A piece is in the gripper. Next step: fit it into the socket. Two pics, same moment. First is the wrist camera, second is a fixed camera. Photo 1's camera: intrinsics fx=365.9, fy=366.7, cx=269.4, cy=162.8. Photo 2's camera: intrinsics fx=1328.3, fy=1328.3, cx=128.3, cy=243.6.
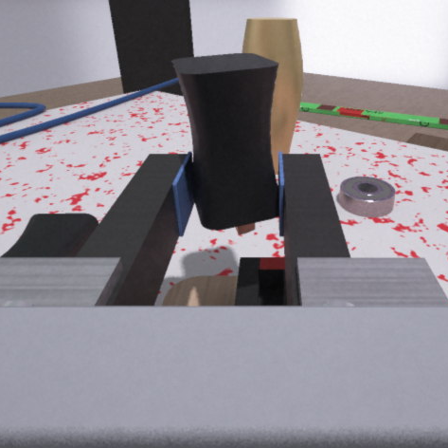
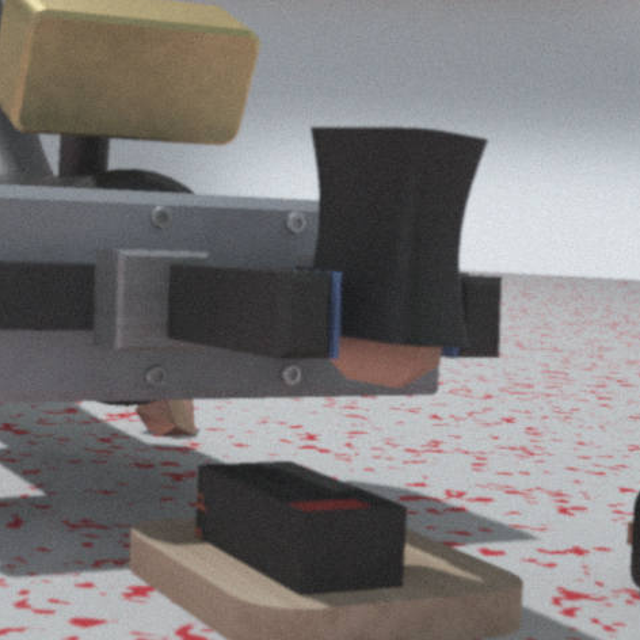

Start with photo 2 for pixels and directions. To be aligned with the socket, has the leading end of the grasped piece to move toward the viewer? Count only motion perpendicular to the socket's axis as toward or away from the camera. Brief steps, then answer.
Photo 2: tip at (374, 382), socket at (296, 483)
Photo 1: tip at (237, 223), socket at (271, 301)
Let g be the gap along the axis, d the offset away from photo 2's camera, and s the offset to the right in photo 2
s ≈ 13.3 mm
In photo 2 it looks 19.2 mm out along the axis: 0.98 g + 0.2 d - 0.01 s = 19.2
In photo 1 it looks 21.0 mm out along the axis: 0.71 g - 0.59 d + 0.37 s = 21.0
Solving: g = 20.3 mm, d = -2.8 mm
=> no
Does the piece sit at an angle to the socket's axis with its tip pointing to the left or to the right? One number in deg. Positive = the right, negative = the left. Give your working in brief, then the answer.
Tip at (374, 382)
30 mm back along its center line: (389, 219)
If it were straight, that would be at (383, 219)
The difference has a component of 6.9 px to the right
At about 5.57 px/mm, that's 6.9 / 5.57 = 1.2 mm
Its top leans asin(1.2 / 30) = 2° that way, so its tip points to the left
=> -2
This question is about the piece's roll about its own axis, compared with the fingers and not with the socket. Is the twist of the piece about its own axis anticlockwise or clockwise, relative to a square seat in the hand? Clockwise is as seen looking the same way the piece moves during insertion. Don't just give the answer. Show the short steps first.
Across its tip, its midline runs from (350, 378) to (399, 387)
Square in the fingers, that would run from (357, 378) to (392, 387)
So it's rolled about 18° anticlockwise
=> anticlockwise
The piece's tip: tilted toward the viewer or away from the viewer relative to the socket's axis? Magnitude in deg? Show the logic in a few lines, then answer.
If it were straight, the piece would be seen about 83° from end-on
It's seen about 84° from end-on
Its top leans 84 - 83 = 1° away from the viewer, so its tip points toward the viewer
=> 1° toward
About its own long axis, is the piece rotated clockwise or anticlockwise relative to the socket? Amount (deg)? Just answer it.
18° anticlockwise
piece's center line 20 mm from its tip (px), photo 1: (231, 160)
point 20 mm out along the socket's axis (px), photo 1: (271, 244)
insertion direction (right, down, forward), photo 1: [0.00, 0.92, 0.40]
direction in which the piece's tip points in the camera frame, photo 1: [0.05, 0.92, 0.40]
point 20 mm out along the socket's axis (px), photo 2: (301, 377)
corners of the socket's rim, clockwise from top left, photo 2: (243, 469), (278, 467), (355, 499), (316, 501)
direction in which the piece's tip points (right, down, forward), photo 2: [-0.09, 1.00, 0.02]
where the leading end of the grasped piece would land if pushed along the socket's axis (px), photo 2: (369, 492)
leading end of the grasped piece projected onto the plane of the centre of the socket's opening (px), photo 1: (239, 278)
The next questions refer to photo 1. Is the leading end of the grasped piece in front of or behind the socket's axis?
behind
